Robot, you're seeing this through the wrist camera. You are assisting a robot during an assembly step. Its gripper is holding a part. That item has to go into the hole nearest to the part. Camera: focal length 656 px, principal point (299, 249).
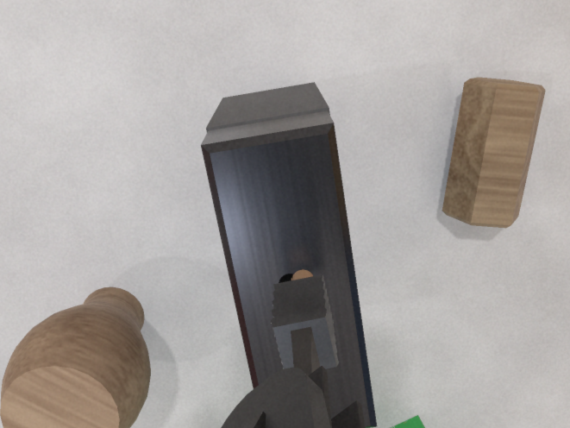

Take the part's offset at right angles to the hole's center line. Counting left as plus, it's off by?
-2.7 mm
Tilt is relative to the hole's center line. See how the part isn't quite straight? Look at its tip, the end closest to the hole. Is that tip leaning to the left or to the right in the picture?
Right
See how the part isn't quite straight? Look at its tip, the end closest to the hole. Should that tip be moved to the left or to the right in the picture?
Left
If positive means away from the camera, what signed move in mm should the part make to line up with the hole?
+1.5 mm
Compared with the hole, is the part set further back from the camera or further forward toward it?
Further forward
